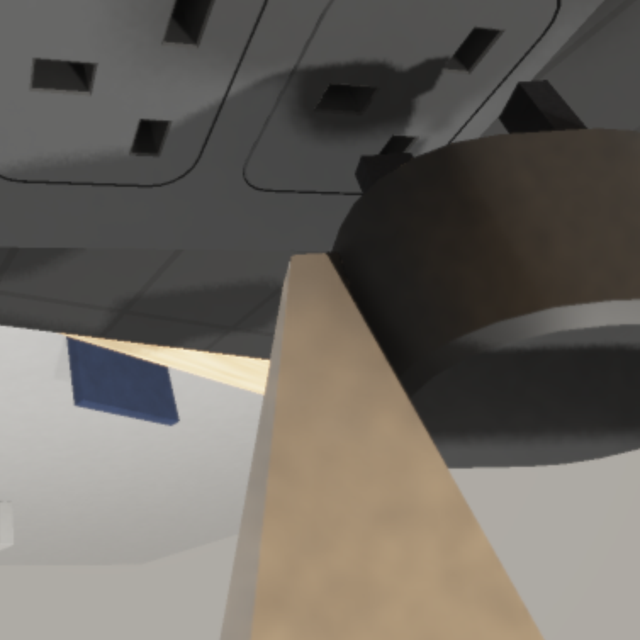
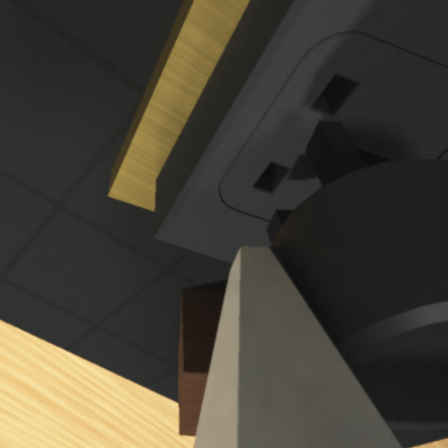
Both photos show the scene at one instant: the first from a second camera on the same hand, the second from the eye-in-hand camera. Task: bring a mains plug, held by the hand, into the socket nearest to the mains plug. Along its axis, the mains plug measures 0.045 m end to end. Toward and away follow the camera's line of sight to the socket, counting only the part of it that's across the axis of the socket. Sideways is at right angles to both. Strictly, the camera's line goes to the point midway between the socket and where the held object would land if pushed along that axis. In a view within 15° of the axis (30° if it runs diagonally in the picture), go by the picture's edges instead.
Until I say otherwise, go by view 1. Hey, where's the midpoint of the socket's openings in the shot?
(384, 102)

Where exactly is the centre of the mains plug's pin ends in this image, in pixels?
(427, 158)

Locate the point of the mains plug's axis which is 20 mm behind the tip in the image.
(476, 249)

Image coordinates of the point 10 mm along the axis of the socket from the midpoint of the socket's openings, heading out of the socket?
(408, 140)

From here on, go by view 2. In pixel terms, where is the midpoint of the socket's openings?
(337, 154)

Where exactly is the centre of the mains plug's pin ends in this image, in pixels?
(343, 181)

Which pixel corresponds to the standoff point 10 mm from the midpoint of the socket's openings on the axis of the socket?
(348, 180)

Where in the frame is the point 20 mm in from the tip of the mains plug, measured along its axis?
(382, 254)

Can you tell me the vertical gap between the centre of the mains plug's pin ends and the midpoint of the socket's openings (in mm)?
13.1

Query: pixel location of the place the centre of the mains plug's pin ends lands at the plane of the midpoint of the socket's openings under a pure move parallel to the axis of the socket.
(329, 146)

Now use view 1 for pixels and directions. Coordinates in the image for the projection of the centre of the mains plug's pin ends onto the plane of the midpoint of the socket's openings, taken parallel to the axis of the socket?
(394, 108)

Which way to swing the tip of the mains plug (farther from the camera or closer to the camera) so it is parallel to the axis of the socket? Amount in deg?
7.8° closer

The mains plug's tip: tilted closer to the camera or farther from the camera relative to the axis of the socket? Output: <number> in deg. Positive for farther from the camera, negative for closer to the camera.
+7.8

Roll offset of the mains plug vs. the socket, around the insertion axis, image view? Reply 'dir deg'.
ccw 15.1

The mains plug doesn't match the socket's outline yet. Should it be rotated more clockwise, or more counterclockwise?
It should be rotated more clockwise.

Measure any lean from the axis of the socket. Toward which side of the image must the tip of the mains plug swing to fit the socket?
Left

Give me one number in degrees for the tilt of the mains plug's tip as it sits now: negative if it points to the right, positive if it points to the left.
-3.3°

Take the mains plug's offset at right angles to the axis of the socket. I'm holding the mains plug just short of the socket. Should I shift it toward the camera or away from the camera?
I should shift it toward the camera.

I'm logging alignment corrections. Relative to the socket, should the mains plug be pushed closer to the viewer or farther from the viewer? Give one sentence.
It should be pushed closer to the viewer.
